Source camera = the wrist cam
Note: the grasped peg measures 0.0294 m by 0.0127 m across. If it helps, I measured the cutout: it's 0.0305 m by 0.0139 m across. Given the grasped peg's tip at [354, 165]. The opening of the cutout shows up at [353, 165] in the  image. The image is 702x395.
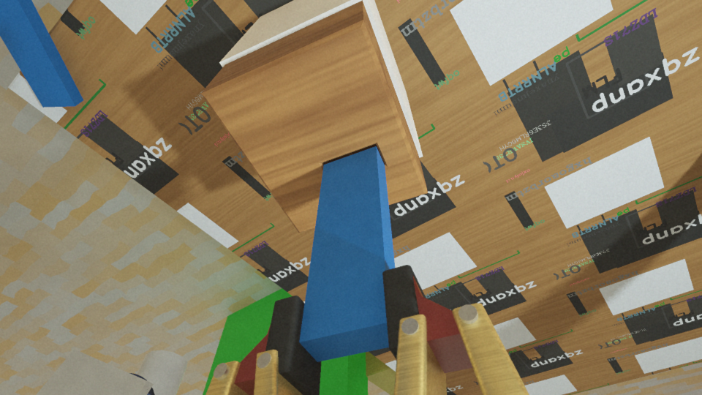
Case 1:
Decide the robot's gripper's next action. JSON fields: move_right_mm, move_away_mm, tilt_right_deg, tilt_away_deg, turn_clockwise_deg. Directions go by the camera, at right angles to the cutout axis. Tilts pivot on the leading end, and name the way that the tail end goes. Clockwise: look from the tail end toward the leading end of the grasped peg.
{"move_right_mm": -0.4, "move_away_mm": 0.0, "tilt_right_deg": 0, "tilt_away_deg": 0, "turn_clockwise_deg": 0}
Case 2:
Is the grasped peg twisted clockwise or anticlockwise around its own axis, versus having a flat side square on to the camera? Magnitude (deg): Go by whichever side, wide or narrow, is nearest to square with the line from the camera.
Anticlockwise, 24°
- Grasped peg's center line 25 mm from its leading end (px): [353, 194]
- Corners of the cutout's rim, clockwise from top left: [321, 164], [376, 144], [385, 165], [332, 183]
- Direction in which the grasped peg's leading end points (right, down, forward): [0.02, -0.62, 0.79]
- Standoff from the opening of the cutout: 0.000 m
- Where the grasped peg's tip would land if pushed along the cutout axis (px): [354, 165]
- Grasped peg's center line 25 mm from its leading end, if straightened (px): [353, 194]
